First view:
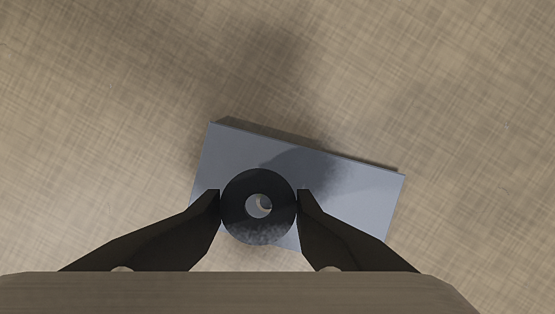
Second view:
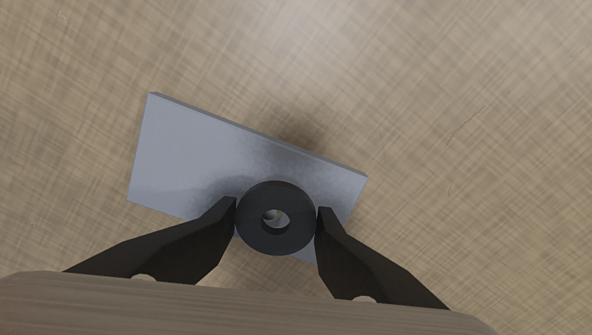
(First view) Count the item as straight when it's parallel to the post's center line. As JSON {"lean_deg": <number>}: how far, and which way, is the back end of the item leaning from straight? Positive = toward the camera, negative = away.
{"lean_deg": 3}
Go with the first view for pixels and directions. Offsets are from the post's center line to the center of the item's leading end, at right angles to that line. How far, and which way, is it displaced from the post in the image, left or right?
4 mm left
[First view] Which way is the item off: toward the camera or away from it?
Away from the camera, 1 mm.
